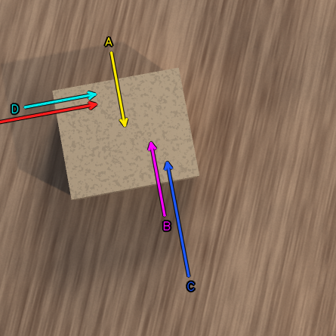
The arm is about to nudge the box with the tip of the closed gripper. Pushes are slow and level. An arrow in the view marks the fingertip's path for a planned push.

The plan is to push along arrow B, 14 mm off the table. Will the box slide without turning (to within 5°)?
No.
